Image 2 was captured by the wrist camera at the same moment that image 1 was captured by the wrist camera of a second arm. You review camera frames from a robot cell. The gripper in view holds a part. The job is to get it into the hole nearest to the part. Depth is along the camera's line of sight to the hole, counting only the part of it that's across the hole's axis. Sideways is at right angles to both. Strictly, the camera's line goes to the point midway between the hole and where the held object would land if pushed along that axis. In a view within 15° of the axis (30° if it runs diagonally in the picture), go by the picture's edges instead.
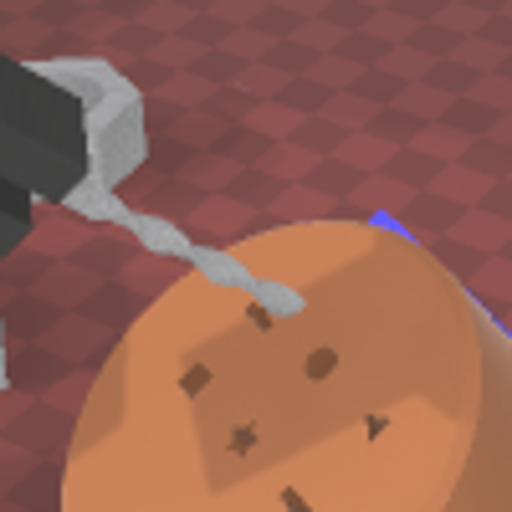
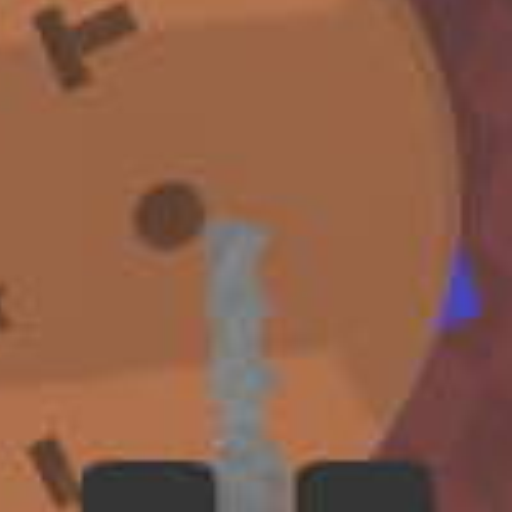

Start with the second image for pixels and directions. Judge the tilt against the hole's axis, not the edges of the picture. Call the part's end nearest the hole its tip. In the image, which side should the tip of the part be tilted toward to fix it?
Left
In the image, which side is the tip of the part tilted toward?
Right
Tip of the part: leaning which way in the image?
Right
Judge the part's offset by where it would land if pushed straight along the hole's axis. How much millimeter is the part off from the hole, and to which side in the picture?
3.7 mm to the right
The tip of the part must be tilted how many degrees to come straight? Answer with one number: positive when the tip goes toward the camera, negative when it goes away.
+11.2°
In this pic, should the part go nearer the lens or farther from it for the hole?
Farther
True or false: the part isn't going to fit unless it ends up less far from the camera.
False
